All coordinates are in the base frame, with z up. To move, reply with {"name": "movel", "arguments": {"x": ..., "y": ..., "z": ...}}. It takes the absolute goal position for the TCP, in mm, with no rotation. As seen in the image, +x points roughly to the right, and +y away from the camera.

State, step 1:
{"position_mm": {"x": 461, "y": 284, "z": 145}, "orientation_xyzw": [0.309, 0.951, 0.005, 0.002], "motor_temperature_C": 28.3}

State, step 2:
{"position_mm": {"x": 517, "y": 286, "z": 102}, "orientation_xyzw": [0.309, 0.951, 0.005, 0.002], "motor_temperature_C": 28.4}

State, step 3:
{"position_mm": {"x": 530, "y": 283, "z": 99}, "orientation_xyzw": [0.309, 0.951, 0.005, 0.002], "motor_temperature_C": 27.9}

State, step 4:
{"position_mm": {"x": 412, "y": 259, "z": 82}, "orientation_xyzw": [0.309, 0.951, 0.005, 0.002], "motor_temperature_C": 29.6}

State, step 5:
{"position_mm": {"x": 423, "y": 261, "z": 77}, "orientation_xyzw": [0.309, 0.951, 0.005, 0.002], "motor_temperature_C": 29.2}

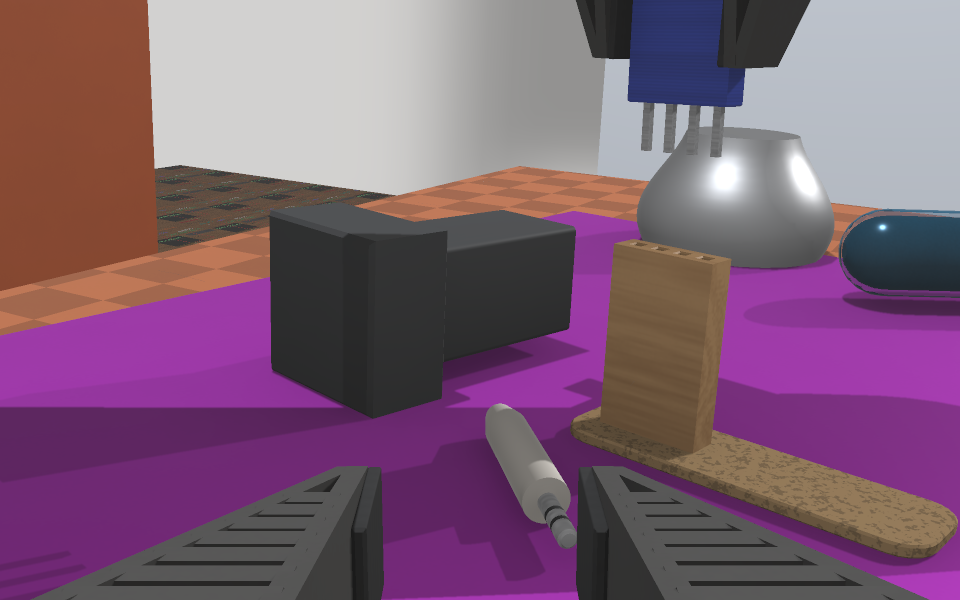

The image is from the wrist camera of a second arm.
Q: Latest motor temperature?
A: 29.2 C
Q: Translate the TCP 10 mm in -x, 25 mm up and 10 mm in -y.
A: {"name": "movel", "arguments": {"x": 413, "y": 251, "z": 102}}
